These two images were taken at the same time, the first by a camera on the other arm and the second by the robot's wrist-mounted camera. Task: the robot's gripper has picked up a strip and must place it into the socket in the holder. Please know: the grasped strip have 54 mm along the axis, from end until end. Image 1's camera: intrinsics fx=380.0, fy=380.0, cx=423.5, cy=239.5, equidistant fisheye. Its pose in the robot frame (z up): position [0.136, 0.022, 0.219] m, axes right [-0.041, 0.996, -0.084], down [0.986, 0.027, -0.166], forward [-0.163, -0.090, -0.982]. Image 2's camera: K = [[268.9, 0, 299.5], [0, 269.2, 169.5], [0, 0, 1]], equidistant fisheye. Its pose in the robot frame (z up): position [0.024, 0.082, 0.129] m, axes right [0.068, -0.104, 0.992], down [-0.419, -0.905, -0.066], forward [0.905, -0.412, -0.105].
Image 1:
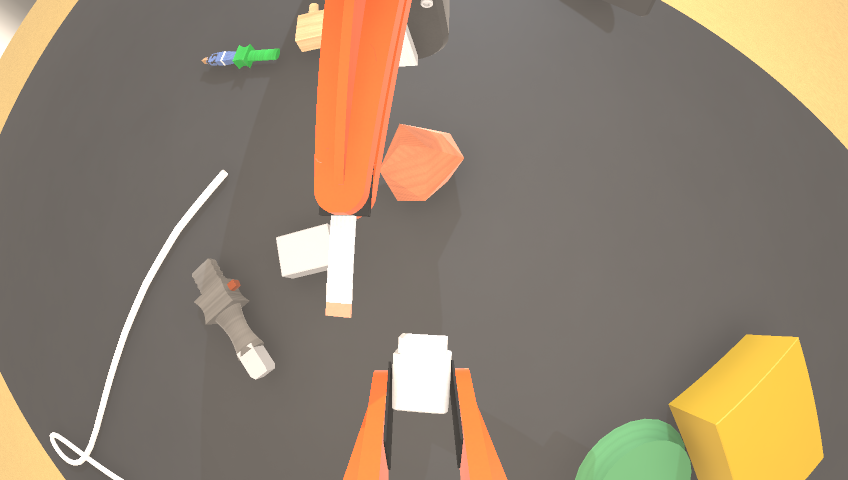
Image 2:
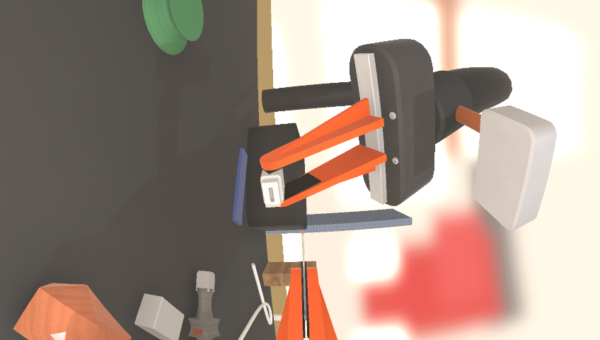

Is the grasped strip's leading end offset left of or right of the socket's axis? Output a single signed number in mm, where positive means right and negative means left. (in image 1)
-26.2

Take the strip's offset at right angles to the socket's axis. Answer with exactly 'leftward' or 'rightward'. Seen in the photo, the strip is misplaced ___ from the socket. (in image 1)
leftward

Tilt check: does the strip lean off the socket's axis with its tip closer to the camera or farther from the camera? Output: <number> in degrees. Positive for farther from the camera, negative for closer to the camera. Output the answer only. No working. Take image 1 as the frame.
-1

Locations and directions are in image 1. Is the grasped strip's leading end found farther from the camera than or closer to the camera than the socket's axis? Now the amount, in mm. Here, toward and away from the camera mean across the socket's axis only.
closer, 9.6 mm

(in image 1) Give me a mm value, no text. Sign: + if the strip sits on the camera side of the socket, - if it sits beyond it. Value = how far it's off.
9.6
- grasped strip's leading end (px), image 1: (338, 316)
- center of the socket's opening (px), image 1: (423, 336)
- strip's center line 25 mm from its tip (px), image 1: (342, 230)
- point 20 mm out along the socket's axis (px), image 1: (426, 274)
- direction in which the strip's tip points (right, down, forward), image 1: [-0.05, 1.00, -0.08]
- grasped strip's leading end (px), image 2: (302, 235)
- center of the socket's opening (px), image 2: (271, 195)
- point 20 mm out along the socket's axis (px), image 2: (268, 215)
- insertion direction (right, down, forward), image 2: [-0.02, -0.40, 0.92]
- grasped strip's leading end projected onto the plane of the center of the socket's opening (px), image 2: (302, 228)
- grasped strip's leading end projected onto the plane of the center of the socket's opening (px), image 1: (337, 339)
